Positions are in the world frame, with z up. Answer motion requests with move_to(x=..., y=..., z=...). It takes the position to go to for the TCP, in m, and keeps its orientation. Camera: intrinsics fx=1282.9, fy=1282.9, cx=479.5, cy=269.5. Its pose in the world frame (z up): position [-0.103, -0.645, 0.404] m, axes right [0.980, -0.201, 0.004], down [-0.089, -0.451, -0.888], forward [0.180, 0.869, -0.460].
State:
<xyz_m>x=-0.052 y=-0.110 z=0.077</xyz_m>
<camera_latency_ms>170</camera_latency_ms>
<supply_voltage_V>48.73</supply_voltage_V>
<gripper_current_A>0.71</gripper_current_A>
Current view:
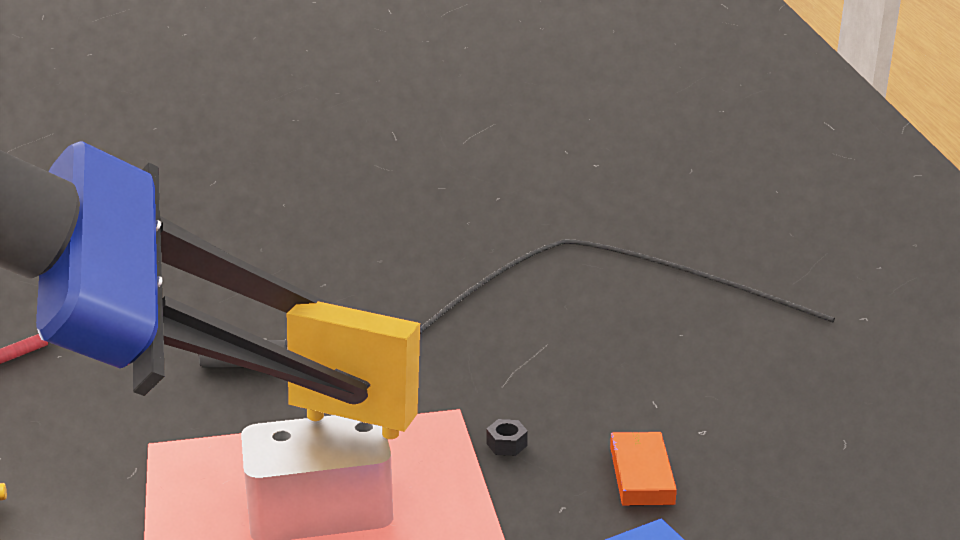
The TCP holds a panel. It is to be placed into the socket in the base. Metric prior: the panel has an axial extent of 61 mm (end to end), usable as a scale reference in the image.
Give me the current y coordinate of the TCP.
-0.110 m
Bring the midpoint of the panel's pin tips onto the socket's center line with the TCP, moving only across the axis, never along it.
move_to(x=-0.067, y=-0.110, z=0.077)
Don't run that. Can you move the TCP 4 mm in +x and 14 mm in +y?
move_to(x=-0.048, y=-0.096, z=0.077)
